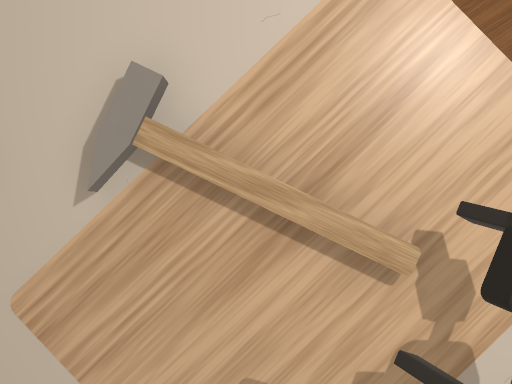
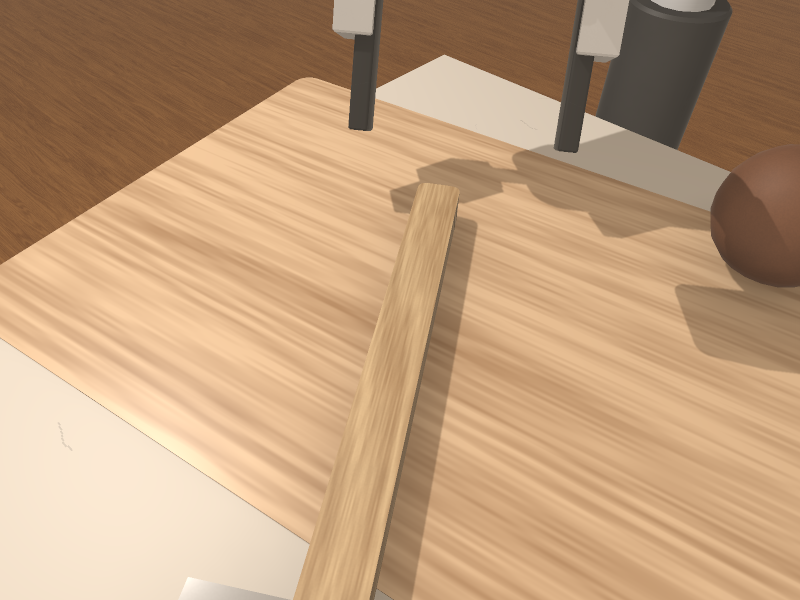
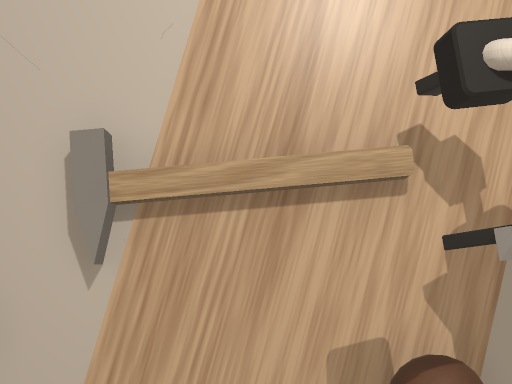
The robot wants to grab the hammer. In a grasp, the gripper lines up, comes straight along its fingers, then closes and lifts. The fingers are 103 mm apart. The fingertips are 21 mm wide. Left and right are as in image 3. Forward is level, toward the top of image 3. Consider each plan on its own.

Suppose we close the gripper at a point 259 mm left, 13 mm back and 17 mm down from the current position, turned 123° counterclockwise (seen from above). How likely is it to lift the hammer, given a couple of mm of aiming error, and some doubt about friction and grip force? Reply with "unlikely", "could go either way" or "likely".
unlikely

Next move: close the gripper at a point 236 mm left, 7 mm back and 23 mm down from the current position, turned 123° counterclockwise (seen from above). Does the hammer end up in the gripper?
No.

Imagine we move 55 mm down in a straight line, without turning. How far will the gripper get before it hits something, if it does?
About 38 mm
